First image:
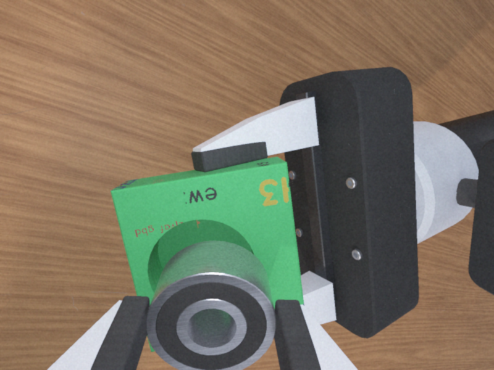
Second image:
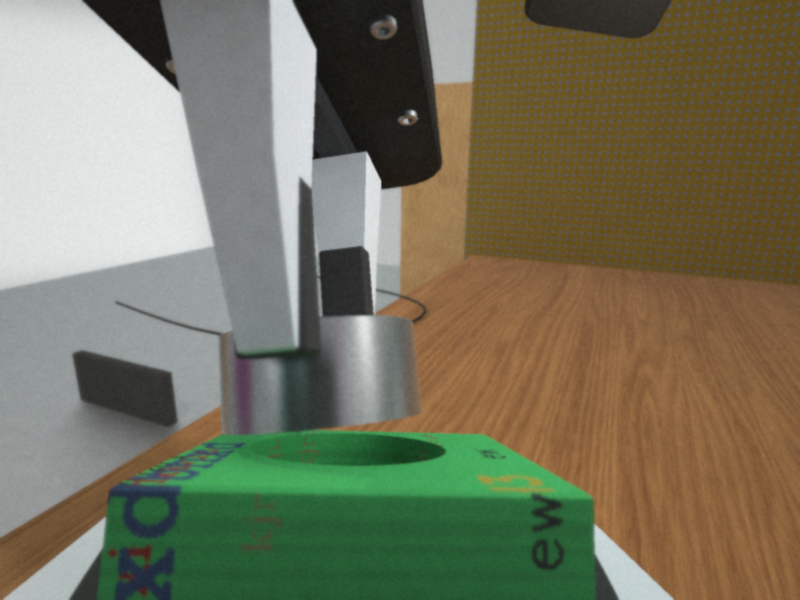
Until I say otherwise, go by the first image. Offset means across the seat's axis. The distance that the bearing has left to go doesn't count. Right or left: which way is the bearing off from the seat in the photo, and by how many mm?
Right, 5.0 mm
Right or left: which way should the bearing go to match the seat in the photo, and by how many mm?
Left, 5.0 mm
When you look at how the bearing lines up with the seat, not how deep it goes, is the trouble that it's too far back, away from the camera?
Yes
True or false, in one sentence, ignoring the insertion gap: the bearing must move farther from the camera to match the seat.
False, it must not move farther from the camera.
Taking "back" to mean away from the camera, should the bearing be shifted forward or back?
forward
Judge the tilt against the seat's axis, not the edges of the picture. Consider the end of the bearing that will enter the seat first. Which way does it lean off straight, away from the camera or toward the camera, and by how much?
Toward the camera, 7°
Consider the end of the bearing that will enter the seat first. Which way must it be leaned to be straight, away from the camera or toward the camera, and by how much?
Away from the camera, 7°
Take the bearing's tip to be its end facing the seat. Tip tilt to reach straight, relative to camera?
7° away from the camera.
